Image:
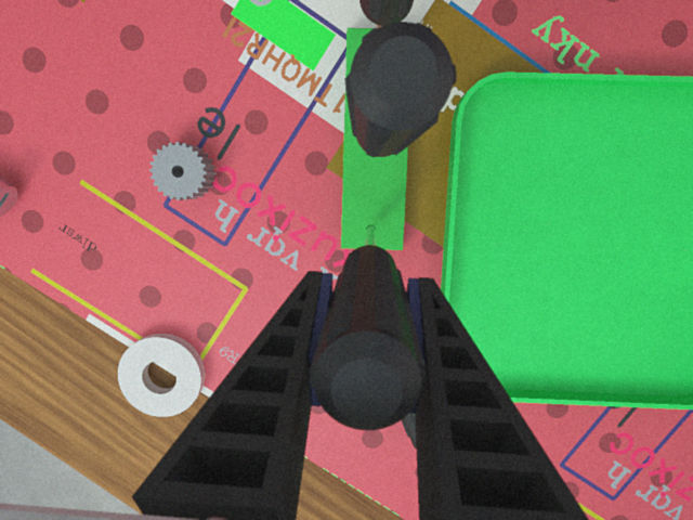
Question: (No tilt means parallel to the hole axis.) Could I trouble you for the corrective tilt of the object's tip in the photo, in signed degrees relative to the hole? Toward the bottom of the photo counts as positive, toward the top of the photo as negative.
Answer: +2.9°
